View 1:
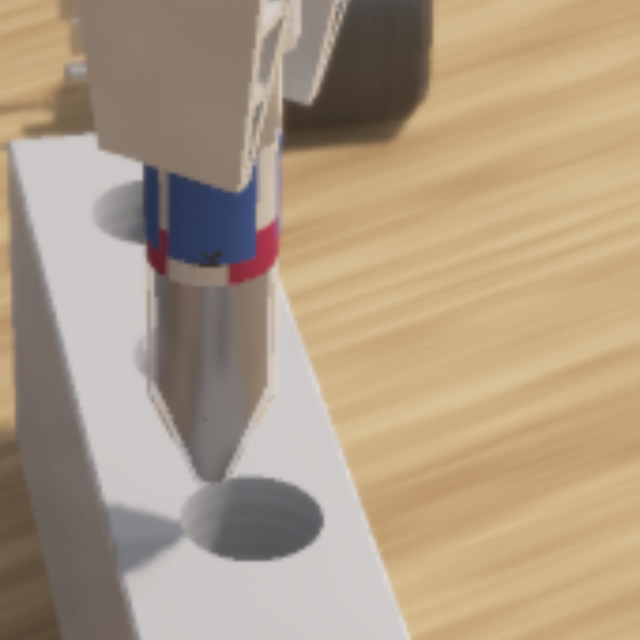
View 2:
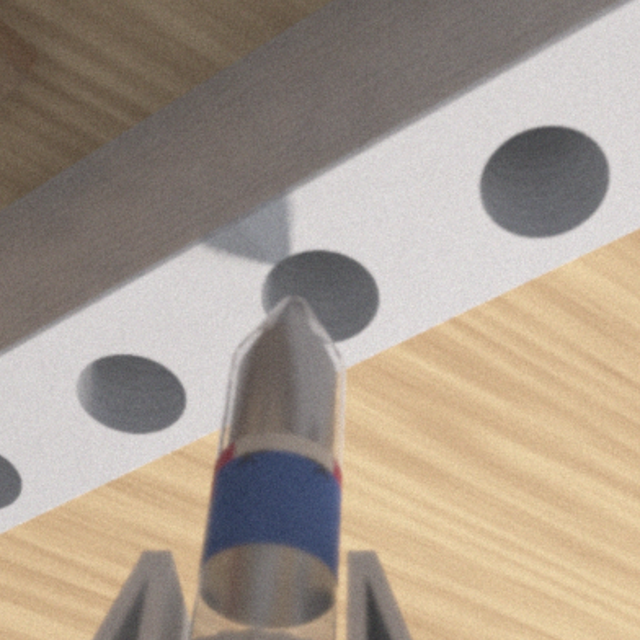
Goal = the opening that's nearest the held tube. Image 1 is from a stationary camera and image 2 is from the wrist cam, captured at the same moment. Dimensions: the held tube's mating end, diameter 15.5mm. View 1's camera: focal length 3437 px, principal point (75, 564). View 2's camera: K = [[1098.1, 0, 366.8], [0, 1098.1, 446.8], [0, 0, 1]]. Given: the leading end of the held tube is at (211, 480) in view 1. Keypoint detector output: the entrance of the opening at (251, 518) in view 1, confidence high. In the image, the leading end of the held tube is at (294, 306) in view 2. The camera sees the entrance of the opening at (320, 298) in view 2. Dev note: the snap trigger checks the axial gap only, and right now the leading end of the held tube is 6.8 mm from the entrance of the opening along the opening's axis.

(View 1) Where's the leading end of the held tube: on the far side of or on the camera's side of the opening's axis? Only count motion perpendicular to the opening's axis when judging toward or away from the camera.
Camera's side

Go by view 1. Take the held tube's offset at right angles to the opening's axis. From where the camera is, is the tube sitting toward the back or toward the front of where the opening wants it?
front

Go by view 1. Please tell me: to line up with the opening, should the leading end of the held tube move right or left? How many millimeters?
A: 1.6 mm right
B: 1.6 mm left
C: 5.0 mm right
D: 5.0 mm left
C

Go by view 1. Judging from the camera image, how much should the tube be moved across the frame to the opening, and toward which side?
5.0 mm toward the right
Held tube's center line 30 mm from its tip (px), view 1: (211, 272)
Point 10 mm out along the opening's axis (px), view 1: (253, 451)
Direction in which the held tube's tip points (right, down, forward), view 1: [0.02, 0.79, 0.61]
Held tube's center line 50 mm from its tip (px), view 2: (267, 590)
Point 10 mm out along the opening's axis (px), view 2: (318, 342)
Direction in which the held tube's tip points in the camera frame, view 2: [0.01, -0.72, 0.70]
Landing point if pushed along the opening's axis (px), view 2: (296, 276)
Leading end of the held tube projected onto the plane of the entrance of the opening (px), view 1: (210, 525)
